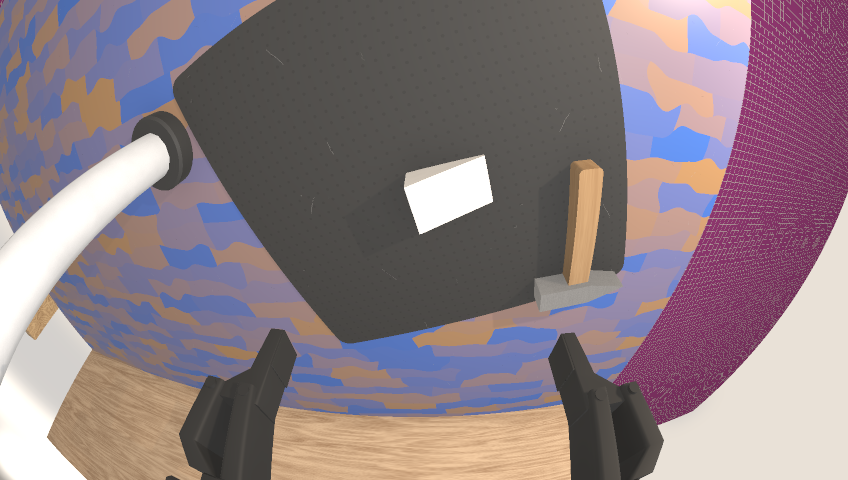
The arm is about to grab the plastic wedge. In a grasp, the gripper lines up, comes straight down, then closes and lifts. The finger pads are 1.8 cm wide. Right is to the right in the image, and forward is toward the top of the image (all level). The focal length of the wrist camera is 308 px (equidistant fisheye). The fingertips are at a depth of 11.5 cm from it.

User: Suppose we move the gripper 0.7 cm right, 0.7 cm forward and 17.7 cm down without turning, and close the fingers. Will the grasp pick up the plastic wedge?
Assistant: No.
